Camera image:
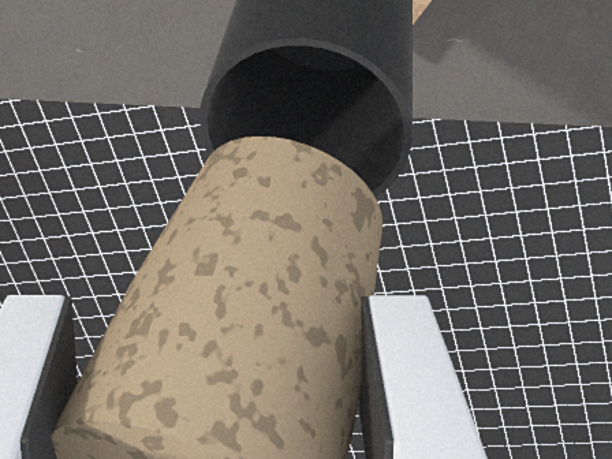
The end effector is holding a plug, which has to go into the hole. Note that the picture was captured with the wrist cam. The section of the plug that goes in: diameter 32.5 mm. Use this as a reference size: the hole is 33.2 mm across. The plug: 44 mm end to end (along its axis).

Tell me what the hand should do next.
Tilt the plug's tail end 8 degrees right and 13 degrees towards the camera, pivoting on its leading end. Shift the plug 0.9 mm away from the camera. Then guide it straight in.

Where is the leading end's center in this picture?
(290, 202)

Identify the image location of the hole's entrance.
(303, 130)

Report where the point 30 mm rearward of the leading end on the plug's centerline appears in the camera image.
(223, 390)

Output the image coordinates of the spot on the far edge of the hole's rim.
(290, 206)

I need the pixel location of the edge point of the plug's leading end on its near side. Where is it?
(297, 142)

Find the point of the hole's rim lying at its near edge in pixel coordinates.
(318, 47)

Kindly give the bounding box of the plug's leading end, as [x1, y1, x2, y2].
[202, 136, 382, 263]

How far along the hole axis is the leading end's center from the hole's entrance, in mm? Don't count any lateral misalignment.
19.3 mm

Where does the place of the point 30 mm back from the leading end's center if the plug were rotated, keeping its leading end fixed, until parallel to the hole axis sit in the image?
(261, 368)

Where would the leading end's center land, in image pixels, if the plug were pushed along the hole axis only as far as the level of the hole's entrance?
(303, 125)
